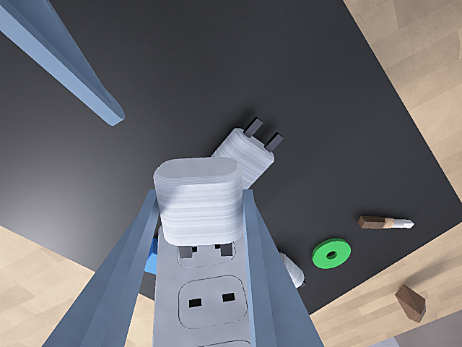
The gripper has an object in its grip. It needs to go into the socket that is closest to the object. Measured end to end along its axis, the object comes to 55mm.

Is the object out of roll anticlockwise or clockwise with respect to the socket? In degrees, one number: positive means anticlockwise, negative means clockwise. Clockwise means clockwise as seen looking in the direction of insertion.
-6
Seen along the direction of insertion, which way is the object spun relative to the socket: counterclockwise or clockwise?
It's spun clockwise.
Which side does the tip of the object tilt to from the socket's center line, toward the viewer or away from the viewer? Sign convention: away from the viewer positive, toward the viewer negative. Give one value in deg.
-3
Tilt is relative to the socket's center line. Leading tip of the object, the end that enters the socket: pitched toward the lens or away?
Toward the lens
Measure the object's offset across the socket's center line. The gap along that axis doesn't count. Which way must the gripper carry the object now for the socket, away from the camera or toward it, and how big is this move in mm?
Away from the camera, 8 mm.
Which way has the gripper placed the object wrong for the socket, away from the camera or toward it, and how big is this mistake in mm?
Toward the camera, 8 mm.
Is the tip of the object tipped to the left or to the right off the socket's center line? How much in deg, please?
left, 2 degrees
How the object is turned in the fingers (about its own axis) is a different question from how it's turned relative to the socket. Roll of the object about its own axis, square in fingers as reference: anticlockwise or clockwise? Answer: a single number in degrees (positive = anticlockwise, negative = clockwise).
1
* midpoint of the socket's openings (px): (212, 300)
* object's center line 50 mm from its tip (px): (198, 176)
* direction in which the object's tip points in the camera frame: [0.04, 0.87, 0.49]
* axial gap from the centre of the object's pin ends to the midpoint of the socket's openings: 51 mm
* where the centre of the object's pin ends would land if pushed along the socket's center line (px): (214, 310)
